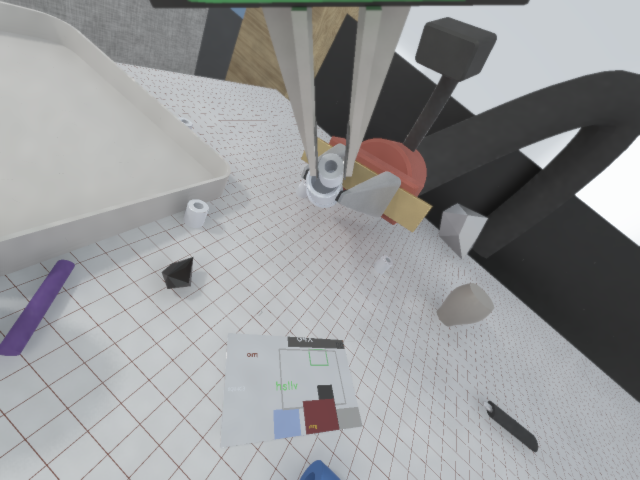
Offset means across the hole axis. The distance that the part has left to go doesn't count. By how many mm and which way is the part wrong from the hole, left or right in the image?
4.3 mm right
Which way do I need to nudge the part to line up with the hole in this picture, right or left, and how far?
Left, 4.3 mm
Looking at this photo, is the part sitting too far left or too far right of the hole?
It's sitting too far right.
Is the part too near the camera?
No
